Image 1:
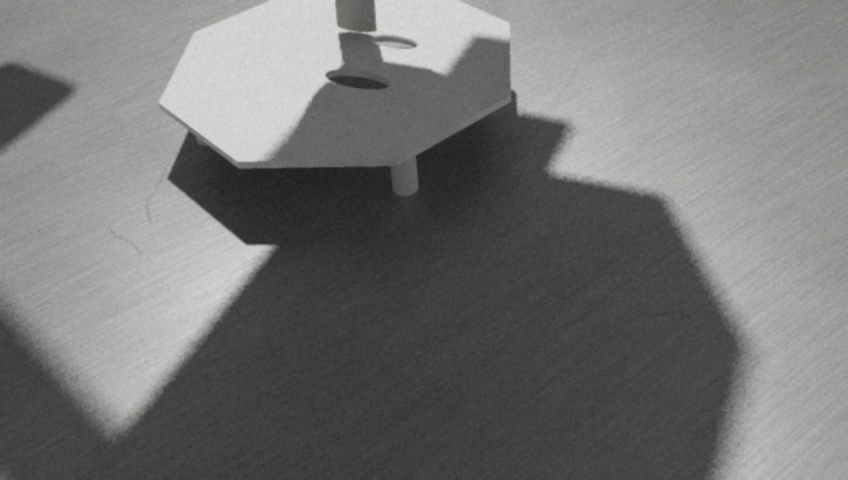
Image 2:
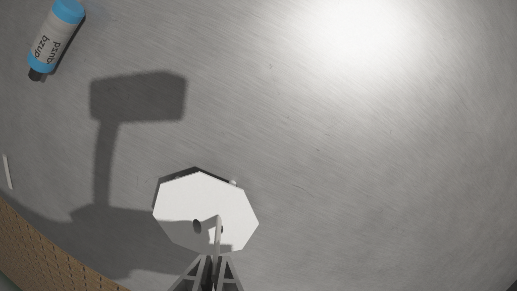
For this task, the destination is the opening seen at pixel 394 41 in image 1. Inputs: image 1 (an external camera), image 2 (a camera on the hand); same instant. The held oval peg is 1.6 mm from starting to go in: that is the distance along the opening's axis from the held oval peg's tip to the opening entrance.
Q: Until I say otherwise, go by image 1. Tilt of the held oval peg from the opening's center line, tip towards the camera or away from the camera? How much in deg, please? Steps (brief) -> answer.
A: If it were straight, the held oval peg would be seen about 63° from end-on
It's seen about 67° from end-on
Its rear end leans 67 - 63 = 4° away from the camera, so its tip points towards the camera
=> Towards, 4 degrees
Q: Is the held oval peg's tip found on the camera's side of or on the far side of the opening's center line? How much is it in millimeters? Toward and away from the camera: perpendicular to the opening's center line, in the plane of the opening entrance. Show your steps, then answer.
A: Image 1: tip at [356, 27], opening at [394, 41]
Image 2: tip at [219, 220], opening at [219, 229]
Let g be the gap along the axis, d the offset away from image 1's camera, and s the offset to the right in image 1
s ≈ -7.8 mm
In image 1 it looks 3.7 mm out along the axis: 0.88 g + 0.48 d + 0.01 s = 3.7
In image 2 it looks -5.4 mm out along the axis: 0.7 g - 0.48 d + 0.54 s = -5.4
Solving: g = 1.6 mm, d = 4.9 mm
=> Far side, 4.9 mm
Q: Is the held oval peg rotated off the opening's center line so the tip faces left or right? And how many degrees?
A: Left, 2 degrees
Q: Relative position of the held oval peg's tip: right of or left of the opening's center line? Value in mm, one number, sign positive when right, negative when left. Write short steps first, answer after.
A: Tip at [356, 27], opening at [394, 41]
Gap along the axis ≈ 1.6 mm
Pushed straight in, it lands at [357, 34]
Its miss has a component of 35.9 px left
Scale that way ≈ 4.62 px/mm
Offset = 35.9 / 4.62 = 7.8 mm
=> -7.8
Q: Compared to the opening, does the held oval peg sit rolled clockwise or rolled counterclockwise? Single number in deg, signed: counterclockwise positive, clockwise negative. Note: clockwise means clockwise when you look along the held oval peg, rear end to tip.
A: 3
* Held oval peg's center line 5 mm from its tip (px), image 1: [355, 5]
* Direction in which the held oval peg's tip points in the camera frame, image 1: [0.03, 0.81, 0.59]
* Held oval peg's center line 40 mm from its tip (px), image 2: [215, 268]
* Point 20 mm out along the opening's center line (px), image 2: [215, 249]
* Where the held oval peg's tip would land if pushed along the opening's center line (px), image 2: [219, 219]
